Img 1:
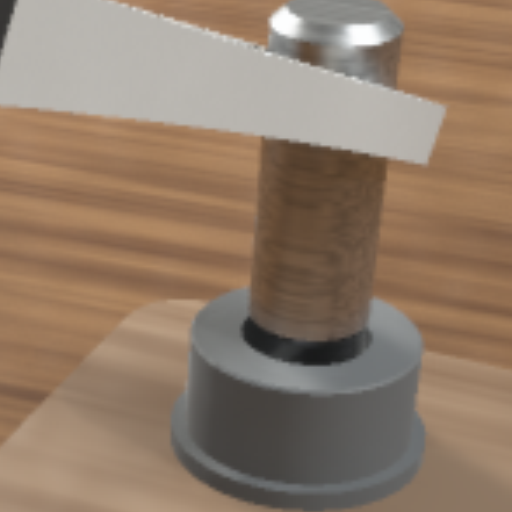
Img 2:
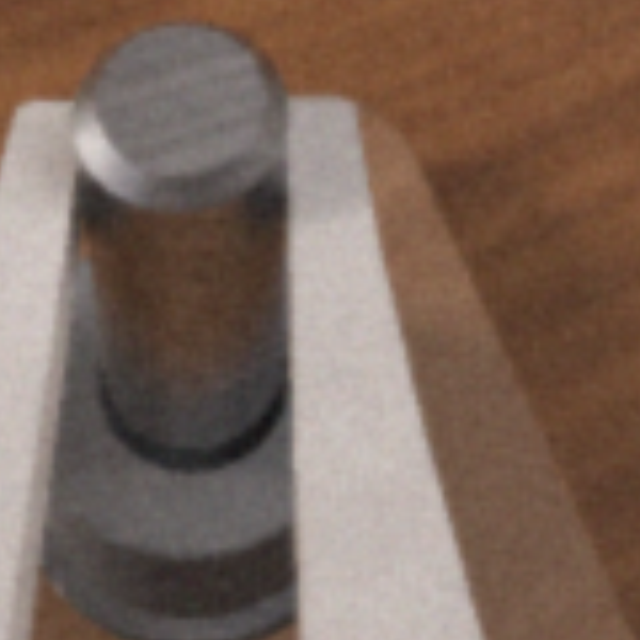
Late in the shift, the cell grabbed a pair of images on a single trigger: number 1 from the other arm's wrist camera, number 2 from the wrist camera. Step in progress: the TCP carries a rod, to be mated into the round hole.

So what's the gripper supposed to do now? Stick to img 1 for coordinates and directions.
It's lined up and straight, so push it straight in.
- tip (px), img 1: (307, 323)
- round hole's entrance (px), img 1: (306, 333)
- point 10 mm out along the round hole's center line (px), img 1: (312, 267)
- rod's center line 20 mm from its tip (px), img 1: (320, 186)
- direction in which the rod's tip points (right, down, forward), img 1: [-0.01, 0.84, 0.54]
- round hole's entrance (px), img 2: (194, 372)
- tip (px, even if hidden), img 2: (194, 364)
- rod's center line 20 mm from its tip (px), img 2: (188, 255)
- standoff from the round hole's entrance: 1.5 mm
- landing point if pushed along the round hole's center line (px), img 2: (194, 372)
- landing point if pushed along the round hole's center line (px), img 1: (306, 333)
